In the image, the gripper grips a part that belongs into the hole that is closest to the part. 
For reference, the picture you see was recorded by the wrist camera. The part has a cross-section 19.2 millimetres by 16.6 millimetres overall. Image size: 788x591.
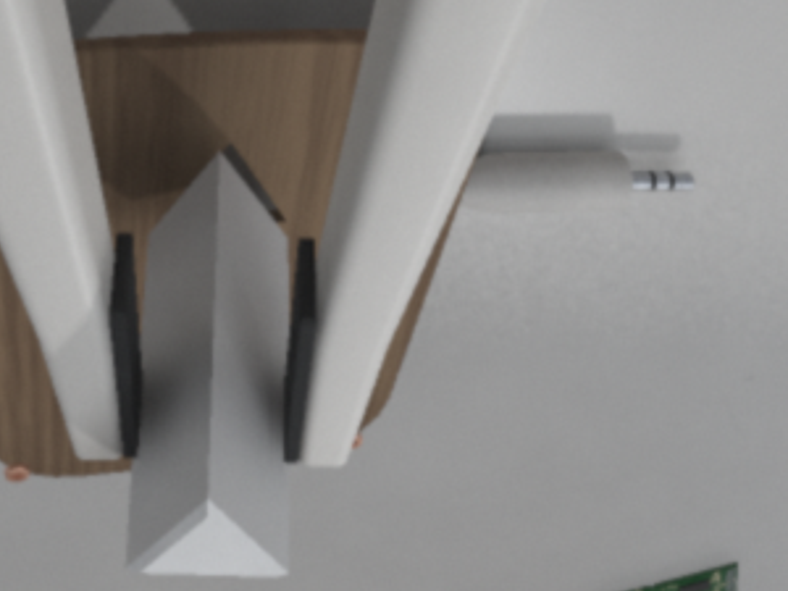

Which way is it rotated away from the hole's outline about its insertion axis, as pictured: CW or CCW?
CCW
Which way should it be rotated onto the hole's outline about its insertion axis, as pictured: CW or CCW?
CW
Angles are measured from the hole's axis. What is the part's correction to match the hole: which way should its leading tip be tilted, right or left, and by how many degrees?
Left, 10.5 degrees
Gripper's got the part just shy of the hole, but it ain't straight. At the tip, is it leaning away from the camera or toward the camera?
Away
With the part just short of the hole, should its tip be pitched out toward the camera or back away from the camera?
Out toward the camera
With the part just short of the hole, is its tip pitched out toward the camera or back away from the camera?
Back away from the camera
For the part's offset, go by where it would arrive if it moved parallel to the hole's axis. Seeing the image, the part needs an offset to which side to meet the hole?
The right
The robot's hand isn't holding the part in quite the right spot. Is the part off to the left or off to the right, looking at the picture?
It's off to the left.
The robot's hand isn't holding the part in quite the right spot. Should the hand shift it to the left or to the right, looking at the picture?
It should shift it to the right.
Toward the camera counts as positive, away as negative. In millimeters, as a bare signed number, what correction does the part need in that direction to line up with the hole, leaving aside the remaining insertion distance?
-4.1
